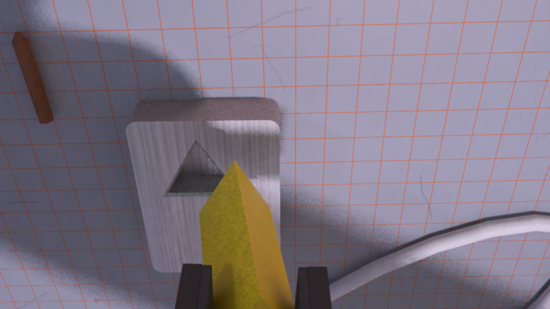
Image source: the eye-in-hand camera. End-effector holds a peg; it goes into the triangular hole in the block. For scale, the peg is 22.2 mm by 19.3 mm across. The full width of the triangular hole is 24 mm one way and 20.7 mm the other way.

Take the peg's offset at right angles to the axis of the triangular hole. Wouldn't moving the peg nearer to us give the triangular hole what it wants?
No
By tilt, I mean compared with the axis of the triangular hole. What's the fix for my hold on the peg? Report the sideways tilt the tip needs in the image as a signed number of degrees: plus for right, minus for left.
9°
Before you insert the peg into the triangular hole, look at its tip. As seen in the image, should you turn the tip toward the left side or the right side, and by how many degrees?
The right side, 9 degrees
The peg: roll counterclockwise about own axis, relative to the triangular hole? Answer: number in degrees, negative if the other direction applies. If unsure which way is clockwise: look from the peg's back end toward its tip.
-3
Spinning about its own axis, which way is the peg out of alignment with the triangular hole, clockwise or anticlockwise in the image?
It's out clockwise.
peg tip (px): (234, 194)
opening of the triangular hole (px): (200, 178)
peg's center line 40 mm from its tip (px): (252, 295)
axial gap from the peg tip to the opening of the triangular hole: 16.3 mm
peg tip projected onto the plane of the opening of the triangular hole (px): (237, 163)
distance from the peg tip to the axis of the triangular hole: 14.3 mm
